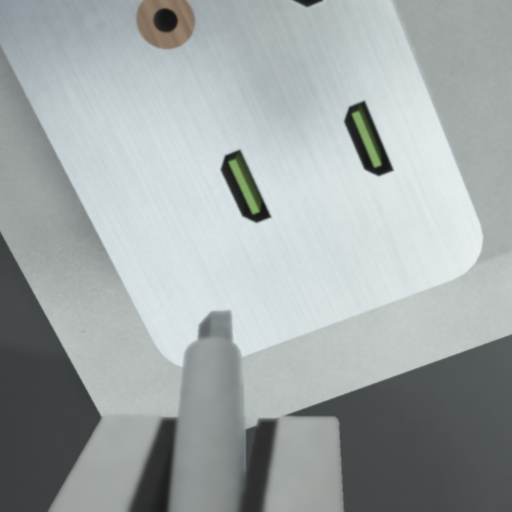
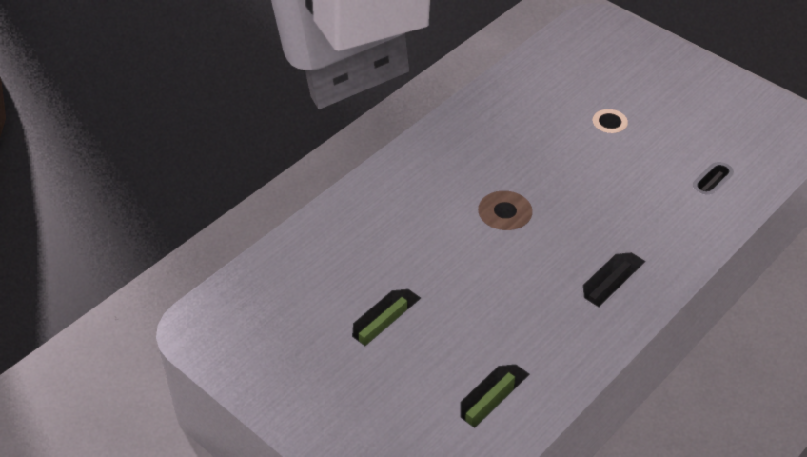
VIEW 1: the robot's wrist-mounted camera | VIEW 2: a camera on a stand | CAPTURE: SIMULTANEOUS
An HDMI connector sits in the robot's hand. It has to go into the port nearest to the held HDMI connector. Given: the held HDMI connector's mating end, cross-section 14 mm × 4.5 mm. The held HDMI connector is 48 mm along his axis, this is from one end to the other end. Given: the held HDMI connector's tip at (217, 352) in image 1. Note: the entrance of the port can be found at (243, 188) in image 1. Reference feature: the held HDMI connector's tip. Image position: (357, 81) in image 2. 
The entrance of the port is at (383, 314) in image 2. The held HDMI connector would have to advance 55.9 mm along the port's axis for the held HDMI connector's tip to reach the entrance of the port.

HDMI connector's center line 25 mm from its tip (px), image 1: (211, 479)
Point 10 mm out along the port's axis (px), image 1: (238, 207)
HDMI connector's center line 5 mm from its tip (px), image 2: (353, 56)
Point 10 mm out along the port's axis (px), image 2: (382, 277)
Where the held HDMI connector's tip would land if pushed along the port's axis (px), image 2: (367, 326)
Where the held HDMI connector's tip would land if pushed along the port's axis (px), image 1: (251, 206)

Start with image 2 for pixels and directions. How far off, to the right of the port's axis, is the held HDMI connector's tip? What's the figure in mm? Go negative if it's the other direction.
-2.8

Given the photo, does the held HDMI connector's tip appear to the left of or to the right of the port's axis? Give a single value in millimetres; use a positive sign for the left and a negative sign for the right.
2.8

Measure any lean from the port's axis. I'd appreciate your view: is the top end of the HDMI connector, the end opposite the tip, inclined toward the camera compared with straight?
Yes

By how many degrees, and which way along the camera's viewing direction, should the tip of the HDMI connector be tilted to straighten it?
7° toward the camera

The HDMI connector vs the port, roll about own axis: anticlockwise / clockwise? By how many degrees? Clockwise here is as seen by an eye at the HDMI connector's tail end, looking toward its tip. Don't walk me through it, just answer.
Clockwise, 22 deg

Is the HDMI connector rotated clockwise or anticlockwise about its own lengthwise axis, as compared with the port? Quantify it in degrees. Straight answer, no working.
Clockwise, 22 deg

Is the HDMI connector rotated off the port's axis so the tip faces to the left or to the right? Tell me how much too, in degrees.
Right, 5 deg

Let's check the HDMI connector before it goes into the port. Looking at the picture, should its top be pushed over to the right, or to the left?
Right

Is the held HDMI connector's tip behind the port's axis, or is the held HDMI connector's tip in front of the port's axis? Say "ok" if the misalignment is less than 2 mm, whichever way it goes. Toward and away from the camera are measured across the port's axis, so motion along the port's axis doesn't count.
In front
